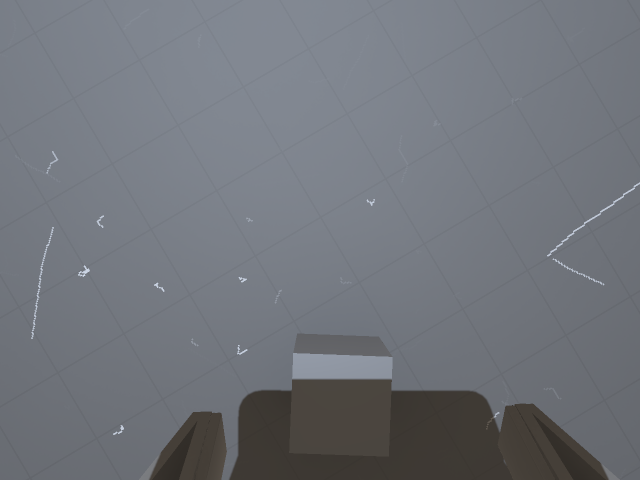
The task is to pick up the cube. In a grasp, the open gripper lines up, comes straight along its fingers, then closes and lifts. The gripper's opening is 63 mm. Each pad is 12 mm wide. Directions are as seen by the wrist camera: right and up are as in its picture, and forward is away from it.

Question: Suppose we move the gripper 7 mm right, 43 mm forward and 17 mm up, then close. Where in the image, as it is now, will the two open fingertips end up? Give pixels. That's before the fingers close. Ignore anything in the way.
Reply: (274, 323) and (470, 319)

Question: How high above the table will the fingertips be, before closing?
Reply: 20 mm

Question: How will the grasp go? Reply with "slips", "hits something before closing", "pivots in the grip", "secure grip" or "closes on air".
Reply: slips
